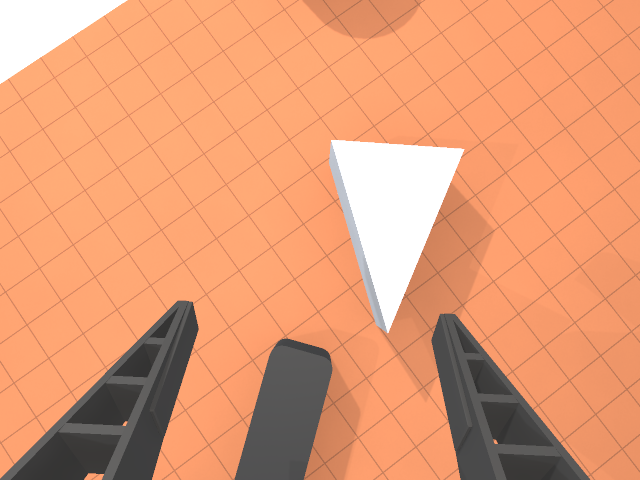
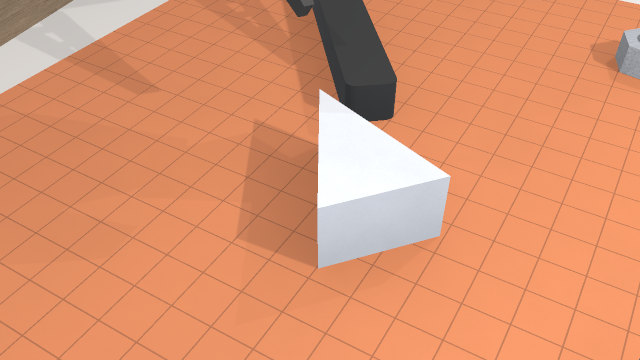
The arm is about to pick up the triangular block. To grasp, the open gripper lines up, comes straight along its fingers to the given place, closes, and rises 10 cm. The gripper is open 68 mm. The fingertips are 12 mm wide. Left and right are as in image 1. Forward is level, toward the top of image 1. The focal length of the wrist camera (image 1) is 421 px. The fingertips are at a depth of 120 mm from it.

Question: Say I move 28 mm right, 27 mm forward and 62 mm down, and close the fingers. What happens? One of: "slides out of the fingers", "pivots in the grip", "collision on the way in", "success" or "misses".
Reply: success

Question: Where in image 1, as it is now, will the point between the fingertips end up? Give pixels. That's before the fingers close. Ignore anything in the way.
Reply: (381, 244)

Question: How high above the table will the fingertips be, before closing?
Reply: 13 mm
